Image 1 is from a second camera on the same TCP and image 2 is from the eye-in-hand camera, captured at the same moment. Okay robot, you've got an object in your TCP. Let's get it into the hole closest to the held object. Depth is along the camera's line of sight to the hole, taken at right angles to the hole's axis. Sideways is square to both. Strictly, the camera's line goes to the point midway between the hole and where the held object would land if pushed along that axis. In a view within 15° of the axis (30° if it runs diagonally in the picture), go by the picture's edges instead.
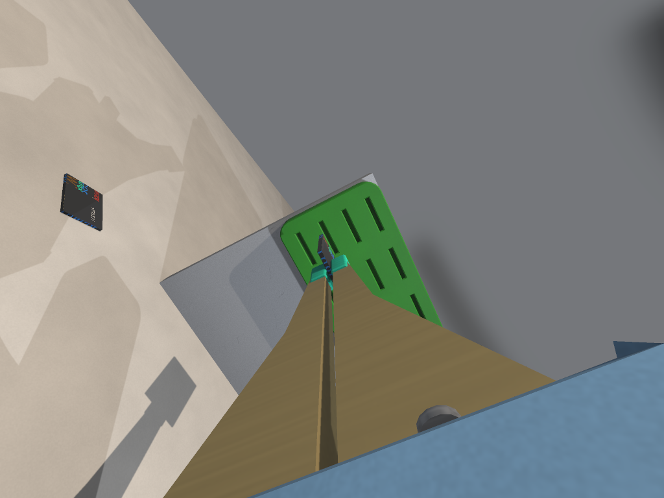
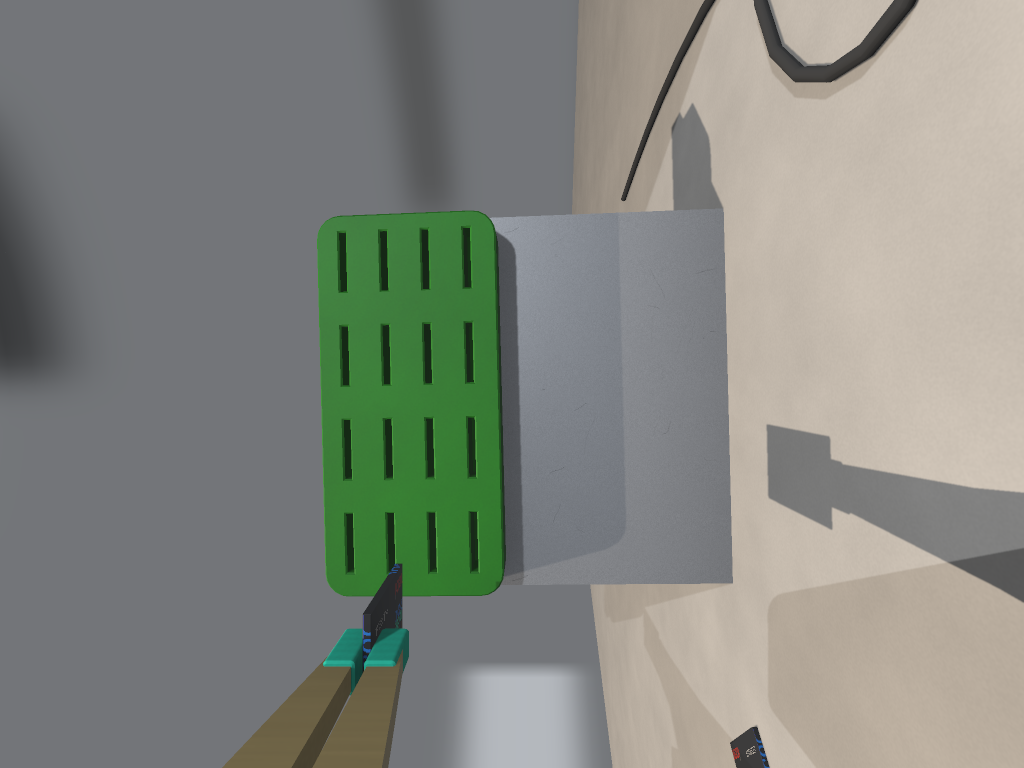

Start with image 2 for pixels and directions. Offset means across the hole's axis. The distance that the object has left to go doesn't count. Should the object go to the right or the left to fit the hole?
It should go to the left.

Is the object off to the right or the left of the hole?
It's off to the right.

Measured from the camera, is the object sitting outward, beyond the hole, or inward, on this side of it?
Outward

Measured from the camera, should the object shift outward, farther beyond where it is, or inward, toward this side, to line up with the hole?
Inward

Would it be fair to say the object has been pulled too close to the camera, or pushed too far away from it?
pushed
